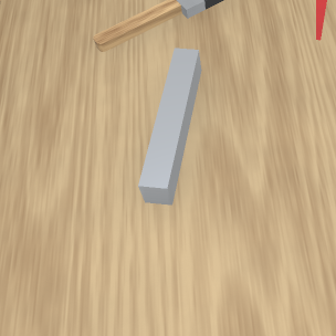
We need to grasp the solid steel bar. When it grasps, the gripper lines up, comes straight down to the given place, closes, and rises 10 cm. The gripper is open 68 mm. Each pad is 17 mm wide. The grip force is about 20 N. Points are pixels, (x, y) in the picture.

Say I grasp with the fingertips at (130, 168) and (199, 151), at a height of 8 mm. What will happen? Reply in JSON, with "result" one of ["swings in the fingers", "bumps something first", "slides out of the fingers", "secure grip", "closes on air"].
{"result": "swings in the fingers"}
